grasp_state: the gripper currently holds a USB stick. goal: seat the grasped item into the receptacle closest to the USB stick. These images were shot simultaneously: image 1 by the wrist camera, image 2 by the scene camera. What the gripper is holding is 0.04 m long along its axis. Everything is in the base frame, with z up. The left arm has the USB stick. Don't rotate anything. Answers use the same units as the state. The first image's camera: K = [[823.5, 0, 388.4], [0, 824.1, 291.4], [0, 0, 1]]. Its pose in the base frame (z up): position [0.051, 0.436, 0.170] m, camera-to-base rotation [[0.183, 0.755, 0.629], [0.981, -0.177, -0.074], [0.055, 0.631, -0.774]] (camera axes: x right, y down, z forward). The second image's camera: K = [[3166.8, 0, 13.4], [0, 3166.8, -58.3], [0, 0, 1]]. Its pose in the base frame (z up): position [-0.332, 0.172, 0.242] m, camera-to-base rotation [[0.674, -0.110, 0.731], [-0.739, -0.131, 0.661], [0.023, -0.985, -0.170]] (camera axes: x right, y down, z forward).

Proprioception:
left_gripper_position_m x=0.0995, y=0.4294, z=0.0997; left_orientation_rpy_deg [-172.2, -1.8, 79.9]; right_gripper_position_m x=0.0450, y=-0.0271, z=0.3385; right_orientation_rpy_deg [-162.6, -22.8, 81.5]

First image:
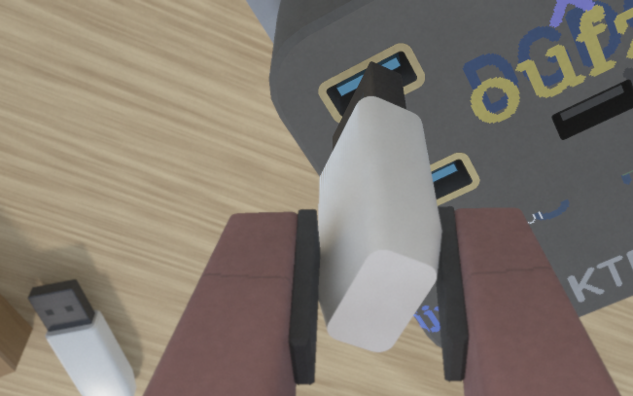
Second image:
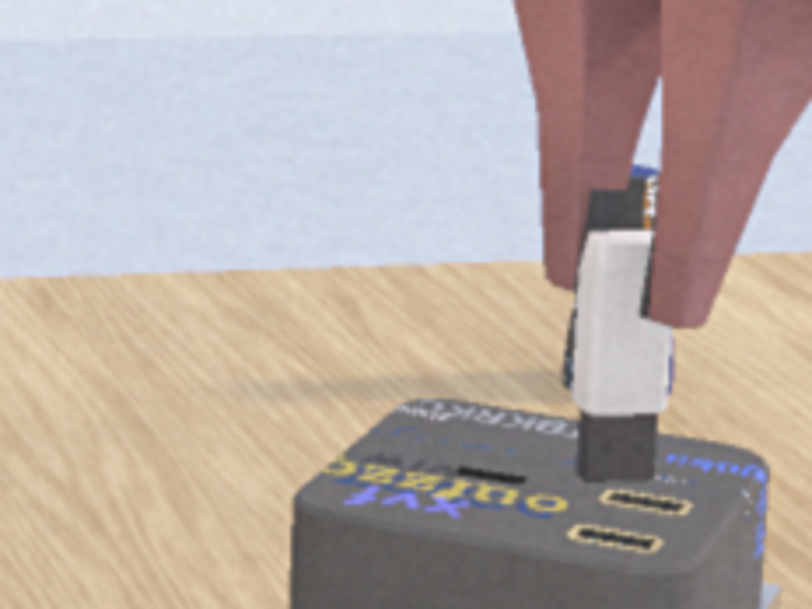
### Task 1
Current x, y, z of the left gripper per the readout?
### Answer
x=0.0995, y=0.4294, z=0.0997
